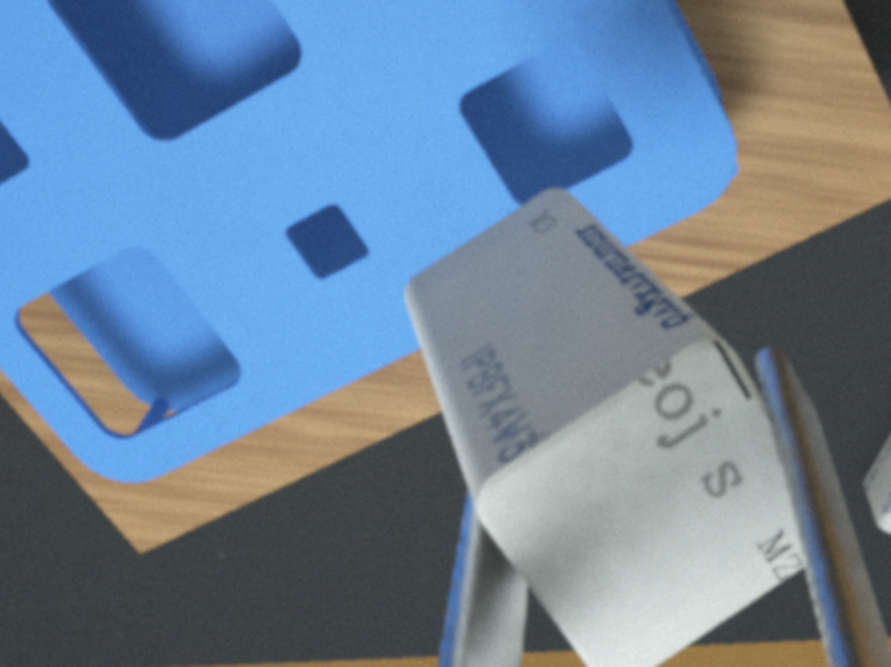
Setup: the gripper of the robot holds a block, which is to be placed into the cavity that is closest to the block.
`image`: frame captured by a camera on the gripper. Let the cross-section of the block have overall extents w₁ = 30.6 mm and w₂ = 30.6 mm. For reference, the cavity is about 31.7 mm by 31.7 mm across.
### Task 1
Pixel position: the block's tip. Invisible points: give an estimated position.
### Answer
(529, 308)

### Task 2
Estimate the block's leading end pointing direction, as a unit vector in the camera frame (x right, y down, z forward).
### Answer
[-0.24, -0.29, 0.93]

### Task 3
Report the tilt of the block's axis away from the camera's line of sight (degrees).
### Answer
23°

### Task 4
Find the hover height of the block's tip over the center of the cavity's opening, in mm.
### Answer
91 mm

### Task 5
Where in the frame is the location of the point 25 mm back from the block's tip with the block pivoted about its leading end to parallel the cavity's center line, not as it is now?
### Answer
(518, 392)

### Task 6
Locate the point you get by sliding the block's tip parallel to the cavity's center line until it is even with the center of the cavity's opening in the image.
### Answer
(551, 127)

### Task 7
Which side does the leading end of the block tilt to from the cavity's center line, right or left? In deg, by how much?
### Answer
left, 14°

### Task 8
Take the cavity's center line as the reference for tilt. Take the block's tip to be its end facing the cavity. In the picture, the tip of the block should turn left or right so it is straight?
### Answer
right

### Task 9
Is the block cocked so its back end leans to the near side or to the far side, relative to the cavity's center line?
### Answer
near side

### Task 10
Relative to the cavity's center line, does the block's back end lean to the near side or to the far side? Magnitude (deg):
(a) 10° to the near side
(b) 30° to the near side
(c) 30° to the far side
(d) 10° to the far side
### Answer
a

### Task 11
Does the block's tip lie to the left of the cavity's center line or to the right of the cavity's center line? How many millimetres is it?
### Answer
right, 1 mm

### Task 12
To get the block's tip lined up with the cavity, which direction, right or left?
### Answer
left
